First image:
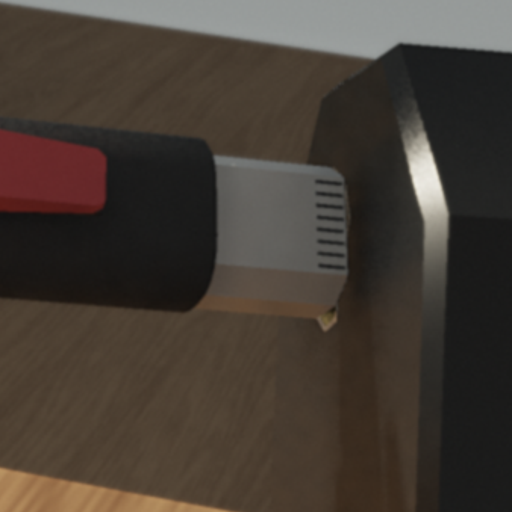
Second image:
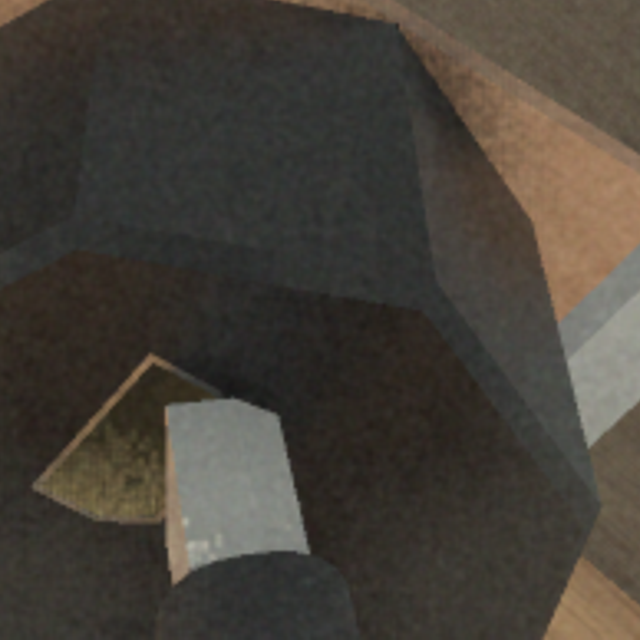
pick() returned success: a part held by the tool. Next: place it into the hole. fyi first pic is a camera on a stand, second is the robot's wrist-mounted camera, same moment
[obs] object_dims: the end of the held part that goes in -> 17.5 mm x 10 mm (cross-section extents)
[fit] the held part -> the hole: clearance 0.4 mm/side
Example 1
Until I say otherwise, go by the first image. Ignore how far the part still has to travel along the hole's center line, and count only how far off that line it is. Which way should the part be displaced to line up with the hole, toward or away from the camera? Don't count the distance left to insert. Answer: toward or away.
away
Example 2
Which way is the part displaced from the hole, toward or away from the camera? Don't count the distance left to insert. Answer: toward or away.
toward
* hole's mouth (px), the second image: (145, 450)
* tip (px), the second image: (221, 469)
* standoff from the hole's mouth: 2 mm
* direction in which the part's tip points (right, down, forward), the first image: [0.94, 0.10, 0.32]
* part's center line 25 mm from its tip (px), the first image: (134, 219)
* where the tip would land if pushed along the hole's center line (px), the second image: (221, 453)
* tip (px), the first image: (331, 238)
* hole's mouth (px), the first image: (333, 254)
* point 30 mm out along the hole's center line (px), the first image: (93, 238)
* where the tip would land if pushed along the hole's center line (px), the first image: (346, 239)
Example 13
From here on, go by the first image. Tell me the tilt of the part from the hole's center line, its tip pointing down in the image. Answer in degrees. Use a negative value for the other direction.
+1
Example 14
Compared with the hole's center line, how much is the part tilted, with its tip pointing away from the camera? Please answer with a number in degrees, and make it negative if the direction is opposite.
+9
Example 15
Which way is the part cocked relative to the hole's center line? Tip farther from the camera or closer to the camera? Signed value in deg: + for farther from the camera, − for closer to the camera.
+9
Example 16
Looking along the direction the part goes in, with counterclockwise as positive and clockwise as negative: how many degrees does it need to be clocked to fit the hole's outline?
-35°
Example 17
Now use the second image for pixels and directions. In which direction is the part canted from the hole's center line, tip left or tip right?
left
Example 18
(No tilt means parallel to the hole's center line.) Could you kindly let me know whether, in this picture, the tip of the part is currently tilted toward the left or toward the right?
The tip is tilted toward the left.
